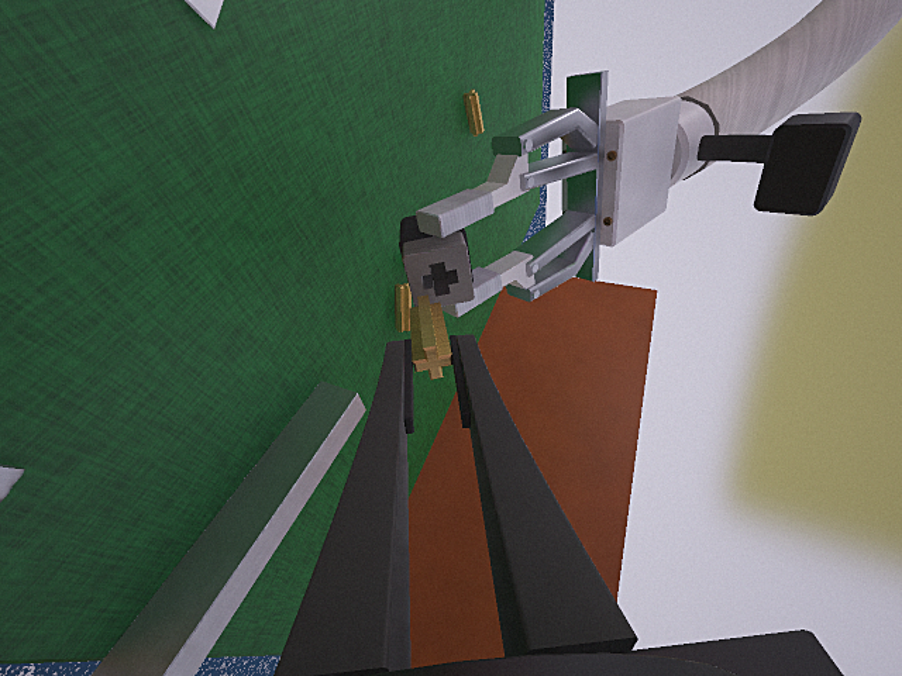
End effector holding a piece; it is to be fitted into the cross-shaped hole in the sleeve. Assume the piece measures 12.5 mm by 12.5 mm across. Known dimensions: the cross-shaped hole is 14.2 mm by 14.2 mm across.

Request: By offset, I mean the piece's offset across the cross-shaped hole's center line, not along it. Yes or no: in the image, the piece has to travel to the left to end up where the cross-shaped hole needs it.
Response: No

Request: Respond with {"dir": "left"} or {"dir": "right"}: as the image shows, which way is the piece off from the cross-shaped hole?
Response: {"dir": "left"}

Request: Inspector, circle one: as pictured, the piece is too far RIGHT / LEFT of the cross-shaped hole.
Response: Left

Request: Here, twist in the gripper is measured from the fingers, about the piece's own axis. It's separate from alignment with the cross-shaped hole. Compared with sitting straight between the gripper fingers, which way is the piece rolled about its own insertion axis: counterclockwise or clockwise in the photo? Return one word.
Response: counterclockwise

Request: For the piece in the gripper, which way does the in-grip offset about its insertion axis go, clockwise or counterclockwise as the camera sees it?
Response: counterclockwise

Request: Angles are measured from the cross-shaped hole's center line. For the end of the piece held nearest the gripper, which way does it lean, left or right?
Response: right

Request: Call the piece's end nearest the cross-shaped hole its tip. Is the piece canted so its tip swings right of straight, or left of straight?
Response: Left

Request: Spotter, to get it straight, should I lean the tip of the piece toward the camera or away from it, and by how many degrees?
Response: Toward the camera, 3°

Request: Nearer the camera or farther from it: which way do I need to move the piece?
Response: Nearer the camera.

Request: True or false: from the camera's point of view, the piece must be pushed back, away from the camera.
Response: False

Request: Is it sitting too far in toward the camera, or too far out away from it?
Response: Too far out away from it
